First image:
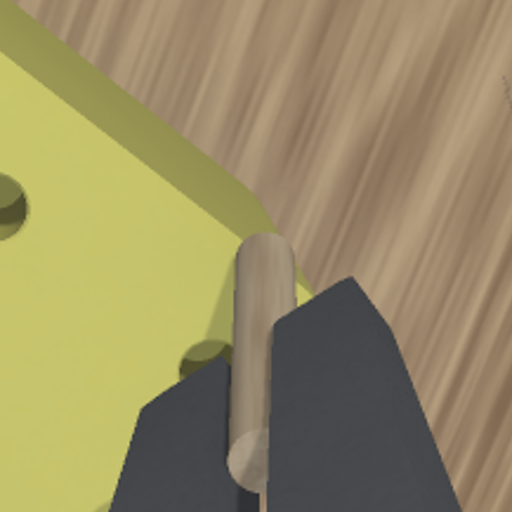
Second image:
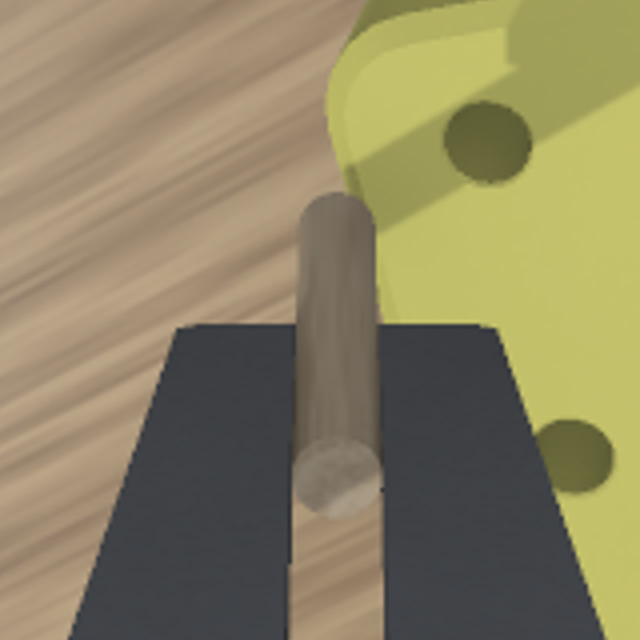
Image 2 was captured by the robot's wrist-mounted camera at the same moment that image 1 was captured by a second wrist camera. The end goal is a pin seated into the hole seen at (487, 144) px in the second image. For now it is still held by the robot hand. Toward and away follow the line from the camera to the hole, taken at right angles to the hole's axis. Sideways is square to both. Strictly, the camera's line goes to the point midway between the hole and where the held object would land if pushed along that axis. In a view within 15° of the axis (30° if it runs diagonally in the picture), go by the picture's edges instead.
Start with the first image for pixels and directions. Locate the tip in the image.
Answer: [265, 259]
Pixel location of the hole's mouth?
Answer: [212, 373]
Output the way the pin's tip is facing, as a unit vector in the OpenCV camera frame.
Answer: [0.00, -0.45, 0.89]
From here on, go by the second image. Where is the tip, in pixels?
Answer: [336, 227]
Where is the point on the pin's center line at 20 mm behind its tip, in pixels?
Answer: [336, 374]
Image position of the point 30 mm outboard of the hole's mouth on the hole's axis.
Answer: [399, 388]
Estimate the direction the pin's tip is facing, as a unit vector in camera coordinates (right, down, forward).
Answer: [0.00, -0.36, 0.93]
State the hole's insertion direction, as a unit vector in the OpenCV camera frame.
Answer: [0.19, -0.40, 0.90]
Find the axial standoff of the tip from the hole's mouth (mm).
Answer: 2
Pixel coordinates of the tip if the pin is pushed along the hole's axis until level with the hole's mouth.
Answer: [342, 215]
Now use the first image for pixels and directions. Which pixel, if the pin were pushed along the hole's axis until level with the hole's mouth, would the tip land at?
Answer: [262, 254]
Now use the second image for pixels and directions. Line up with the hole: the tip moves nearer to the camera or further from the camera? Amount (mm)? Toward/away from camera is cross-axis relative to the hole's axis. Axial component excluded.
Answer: 8 mm nearer
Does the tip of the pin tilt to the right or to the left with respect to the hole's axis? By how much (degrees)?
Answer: 10° left
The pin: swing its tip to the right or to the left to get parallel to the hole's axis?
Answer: Right
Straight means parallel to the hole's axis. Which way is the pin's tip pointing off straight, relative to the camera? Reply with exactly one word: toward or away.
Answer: away
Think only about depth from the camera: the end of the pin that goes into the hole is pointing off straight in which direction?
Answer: Away from the camera
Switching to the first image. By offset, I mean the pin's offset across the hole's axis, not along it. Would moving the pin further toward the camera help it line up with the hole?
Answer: No
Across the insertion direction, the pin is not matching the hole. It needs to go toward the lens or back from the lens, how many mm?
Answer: Back from the lens, 7 mm.
